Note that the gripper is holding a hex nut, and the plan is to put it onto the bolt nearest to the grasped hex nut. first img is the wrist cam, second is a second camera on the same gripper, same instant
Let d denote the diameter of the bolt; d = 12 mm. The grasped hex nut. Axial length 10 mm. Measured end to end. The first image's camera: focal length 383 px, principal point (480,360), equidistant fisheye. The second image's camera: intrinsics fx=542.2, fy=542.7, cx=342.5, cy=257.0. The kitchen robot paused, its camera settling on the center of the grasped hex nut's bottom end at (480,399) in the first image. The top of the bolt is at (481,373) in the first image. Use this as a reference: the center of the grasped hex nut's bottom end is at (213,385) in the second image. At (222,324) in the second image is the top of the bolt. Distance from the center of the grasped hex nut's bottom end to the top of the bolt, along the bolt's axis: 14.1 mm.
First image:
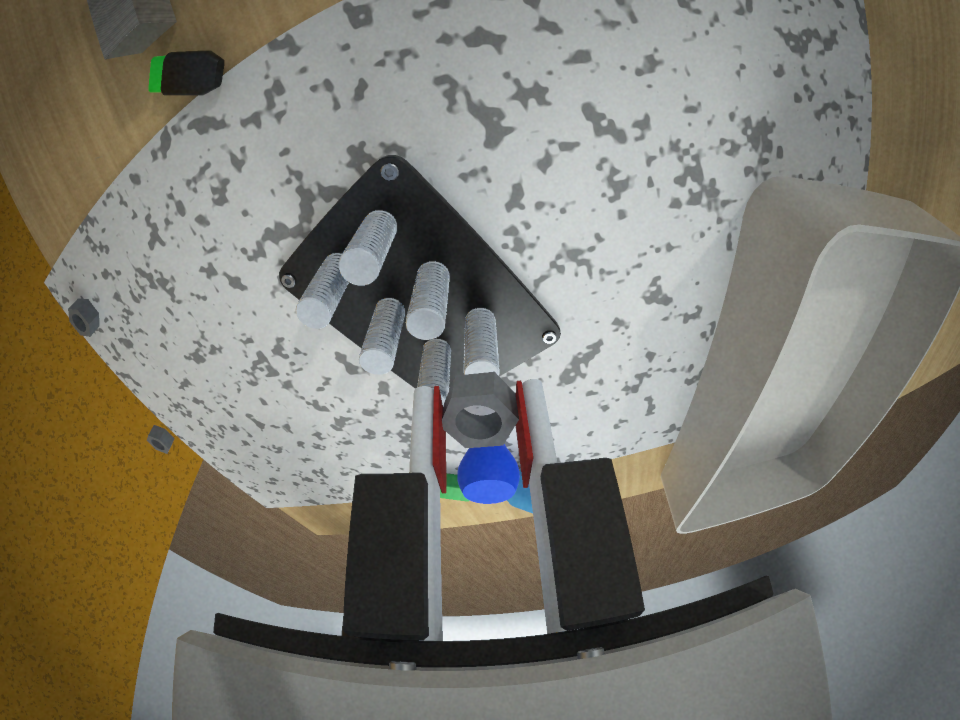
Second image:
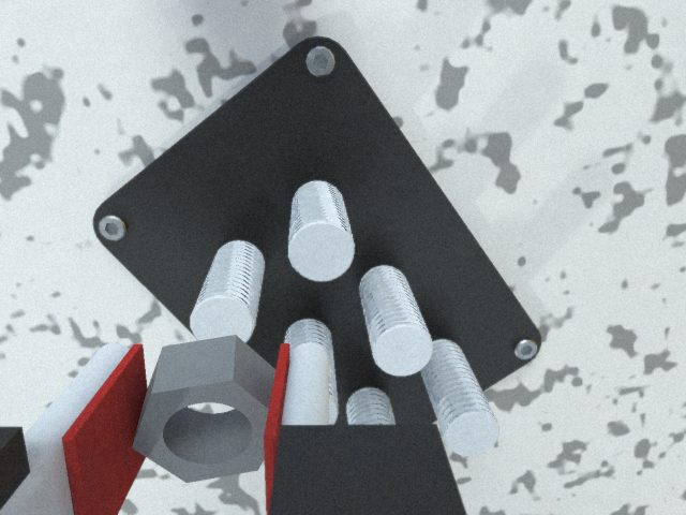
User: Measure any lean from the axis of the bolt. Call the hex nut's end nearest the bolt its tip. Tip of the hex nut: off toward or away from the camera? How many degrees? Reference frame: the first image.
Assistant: Away, 9°
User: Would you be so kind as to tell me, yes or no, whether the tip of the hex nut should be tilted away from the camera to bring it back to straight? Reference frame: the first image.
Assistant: No
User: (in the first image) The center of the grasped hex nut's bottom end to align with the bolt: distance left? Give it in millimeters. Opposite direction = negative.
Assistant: -0.4
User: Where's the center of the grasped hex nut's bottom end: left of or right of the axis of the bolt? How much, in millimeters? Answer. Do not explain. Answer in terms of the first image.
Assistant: Left, 0.4 mm
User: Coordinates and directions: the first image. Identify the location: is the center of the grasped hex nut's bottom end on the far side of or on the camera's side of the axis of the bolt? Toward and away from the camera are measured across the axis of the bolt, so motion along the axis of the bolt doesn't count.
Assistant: Camera's side
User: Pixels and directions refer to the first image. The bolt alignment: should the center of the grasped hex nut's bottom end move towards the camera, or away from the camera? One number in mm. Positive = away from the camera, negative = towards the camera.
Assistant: 3.3
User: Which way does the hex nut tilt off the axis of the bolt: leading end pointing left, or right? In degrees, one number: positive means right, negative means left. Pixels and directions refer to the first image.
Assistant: 4
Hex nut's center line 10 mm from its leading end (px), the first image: (478,422)
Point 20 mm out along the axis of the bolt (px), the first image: (482,422)
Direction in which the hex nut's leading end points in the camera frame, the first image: [0.06, -0.56, 0.83]
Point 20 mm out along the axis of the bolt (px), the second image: (203,390)
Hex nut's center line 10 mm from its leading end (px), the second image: (208,433)
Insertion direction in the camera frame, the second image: [-0.07, -0.37, 0.93]
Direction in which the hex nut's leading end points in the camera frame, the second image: [-0.13, -0.51, 0.85]
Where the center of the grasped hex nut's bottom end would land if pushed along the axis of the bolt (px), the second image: (225,340)
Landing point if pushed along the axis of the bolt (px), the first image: (480,366)
